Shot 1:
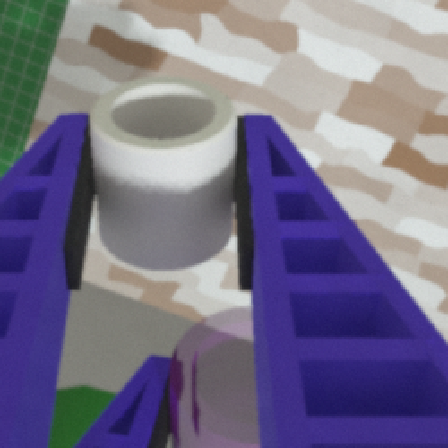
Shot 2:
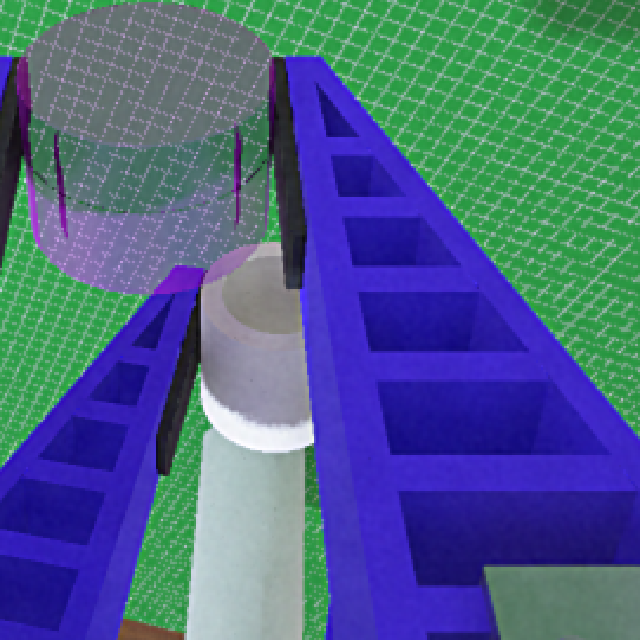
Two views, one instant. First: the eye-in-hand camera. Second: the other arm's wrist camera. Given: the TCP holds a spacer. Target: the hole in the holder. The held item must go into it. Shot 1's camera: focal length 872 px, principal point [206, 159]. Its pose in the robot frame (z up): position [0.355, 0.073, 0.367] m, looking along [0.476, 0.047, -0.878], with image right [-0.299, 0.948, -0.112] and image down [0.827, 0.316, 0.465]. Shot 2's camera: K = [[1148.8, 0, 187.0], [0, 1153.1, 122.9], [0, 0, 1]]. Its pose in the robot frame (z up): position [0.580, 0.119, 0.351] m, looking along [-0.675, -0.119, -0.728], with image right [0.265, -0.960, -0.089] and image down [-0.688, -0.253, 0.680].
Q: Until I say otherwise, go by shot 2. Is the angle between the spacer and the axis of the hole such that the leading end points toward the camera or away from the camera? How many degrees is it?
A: 0°
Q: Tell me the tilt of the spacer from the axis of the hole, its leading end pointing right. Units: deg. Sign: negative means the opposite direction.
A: 0
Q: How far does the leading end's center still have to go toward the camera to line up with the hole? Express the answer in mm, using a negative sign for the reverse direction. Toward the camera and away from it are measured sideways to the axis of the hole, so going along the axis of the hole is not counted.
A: +8.9
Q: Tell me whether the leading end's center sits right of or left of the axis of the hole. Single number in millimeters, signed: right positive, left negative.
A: +19.2
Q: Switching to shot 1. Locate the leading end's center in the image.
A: [166, 225]
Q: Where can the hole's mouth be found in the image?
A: [259, 369]
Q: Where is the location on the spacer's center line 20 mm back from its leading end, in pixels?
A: [163, 132]
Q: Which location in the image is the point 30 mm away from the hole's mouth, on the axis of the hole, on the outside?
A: [268, 246]
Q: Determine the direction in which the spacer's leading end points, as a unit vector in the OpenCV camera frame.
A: [-0.01, 0.82, 0.57]
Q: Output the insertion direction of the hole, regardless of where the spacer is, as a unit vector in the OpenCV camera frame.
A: [-0.01, 0.82, 0.57]
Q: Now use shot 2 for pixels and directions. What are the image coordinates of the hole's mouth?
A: [149, 210]
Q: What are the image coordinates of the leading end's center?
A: [277, 293]
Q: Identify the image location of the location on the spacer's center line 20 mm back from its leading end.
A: [272, 379]
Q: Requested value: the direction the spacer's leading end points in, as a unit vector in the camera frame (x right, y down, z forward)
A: [-0.01, -0.81, -0.59]
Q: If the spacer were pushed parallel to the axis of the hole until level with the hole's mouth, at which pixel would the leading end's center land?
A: [284, 173]
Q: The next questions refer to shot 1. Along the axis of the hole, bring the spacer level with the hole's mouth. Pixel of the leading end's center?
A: [168, 321]
